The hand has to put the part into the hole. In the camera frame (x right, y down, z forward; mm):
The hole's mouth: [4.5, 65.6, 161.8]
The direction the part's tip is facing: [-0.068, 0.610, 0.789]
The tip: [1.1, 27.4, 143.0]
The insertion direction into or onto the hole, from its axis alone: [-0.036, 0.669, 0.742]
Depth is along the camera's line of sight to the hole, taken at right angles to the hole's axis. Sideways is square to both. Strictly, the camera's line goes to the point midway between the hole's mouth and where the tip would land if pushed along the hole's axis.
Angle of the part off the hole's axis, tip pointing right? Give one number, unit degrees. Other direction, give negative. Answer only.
-2

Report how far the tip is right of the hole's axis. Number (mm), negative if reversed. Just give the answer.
-6.7

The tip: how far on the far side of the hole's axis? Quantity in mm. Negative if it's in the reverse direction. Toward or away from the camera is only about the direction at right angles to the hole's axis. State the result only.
15.1

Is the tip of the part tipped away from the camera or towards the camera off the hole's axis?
away
